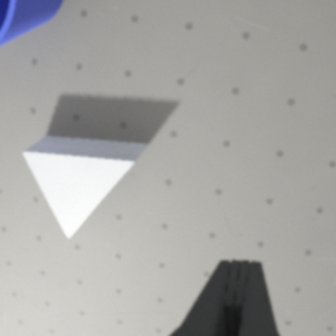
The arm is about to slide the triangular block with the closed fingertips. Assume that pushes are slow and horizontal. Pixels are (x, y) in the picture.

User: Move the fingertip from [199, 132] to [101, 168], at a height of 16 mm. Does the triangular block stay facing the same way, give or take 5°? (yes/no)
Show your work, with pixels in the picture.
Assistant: In the picture, it goes mostly left.
The center of mass is at [82, 175].
The push's line passes through the center of mass.
Pushing left, through the center of mass, slides it with almost no turn.
Answer: yes
